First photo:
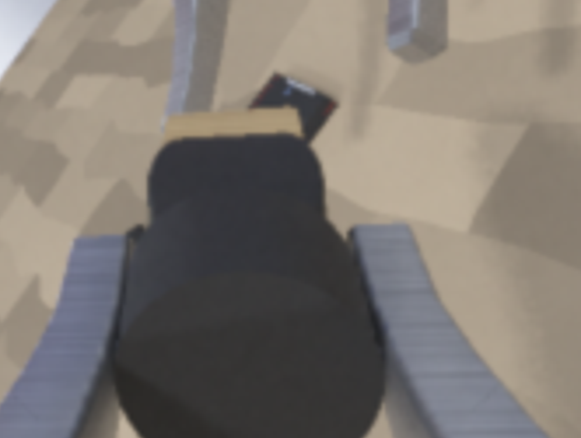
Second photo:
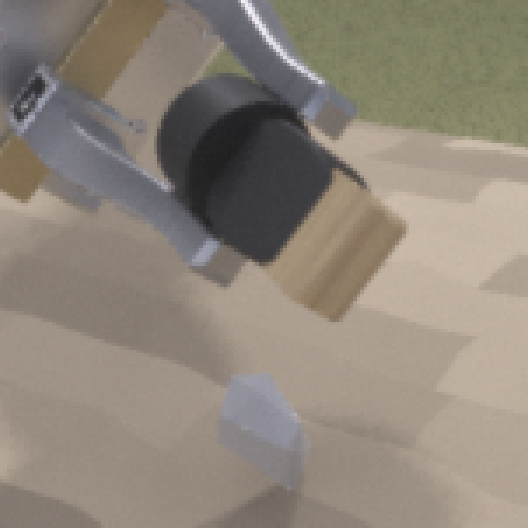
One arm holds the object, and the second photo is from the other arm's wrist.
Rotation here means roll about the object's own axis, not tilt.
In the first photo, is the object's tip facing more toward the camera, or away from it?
away

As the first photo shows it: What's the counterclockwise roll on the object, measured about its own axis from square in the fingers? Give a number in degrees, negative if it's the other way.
0
